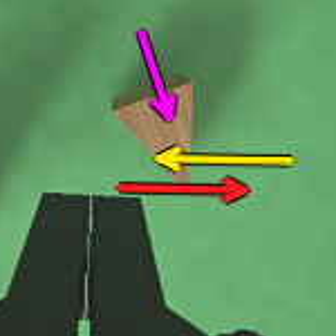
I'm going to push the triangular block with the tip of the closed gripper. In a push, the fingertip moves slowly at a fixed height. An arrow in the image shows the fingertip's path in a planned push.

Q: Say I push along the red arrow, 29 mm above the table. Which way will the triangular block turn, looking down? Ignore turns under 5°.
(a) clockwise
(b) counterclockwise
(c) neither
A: b
